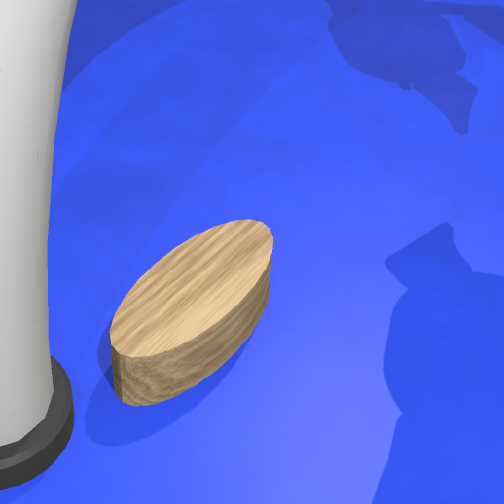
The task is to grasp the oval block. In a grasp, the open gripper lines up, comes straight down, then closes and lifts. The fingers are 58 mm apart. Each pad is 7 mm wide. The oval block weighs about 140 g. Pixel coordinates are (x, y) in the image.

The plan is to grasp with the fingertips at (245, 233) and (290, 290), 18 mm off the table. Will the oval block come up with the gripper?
No.
